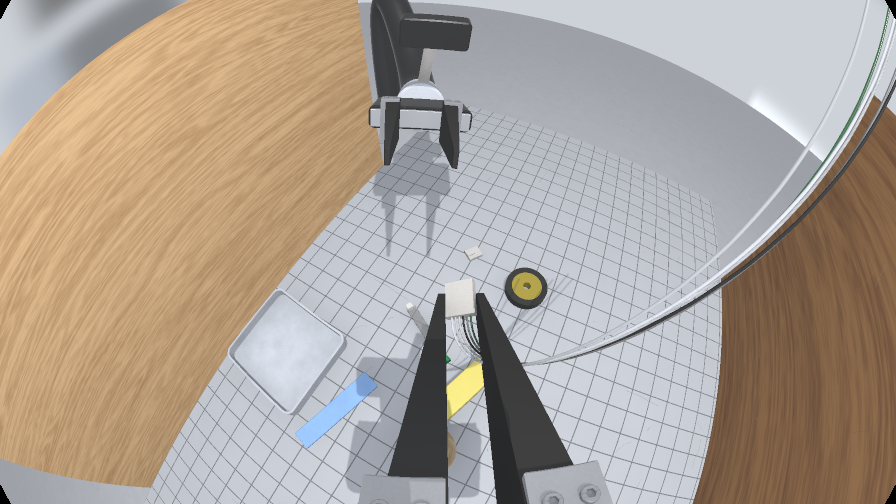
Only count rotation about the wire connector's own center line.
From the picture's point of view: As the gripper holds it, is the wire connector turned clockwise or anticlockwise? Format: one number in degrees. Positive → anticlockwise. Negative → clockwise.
+25
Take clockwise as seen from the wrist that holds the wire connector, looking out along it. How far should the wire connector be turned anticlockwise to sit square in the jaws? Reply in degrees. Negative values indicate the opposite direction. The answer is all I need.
-25
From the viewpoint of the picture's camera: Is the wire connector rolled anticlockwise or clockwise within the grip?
anticlockwise
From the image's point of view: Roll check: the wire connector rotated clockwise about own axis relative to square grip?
no
